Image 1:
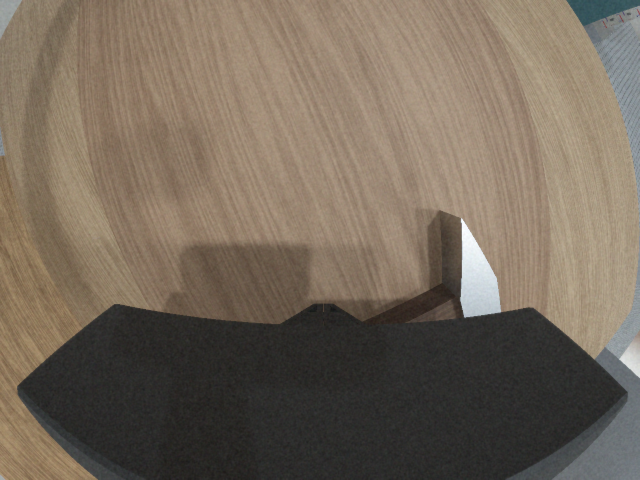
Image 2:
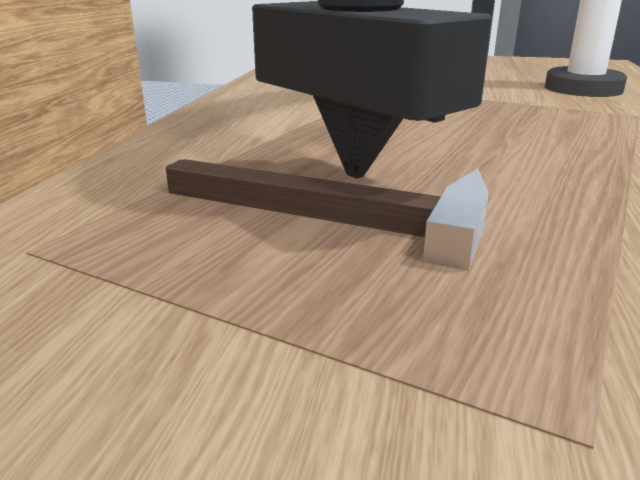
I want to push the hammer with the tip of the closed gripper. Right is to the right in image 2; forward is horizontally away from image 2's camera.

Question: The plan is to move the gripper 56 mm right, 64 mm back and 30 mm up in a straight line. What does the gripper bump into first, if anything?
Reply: Nothing
